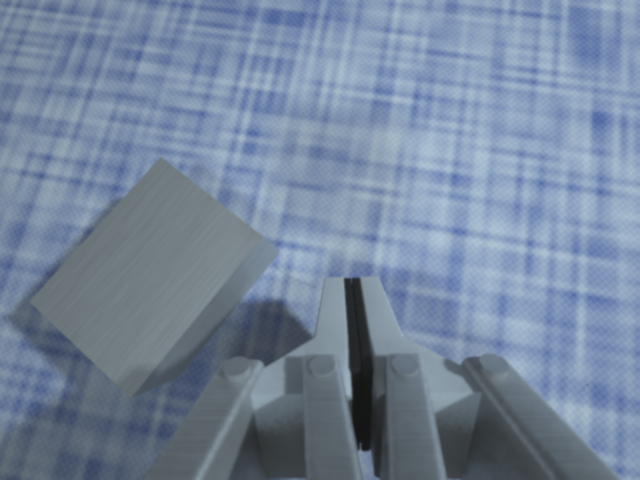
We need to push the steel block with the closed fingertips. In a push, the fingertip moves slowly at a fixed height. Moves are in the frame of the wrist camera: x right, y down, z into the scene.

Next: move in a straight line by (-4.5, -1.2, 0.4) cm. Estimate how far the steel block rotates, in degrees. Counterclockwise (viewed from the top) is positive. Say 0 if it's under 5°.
19
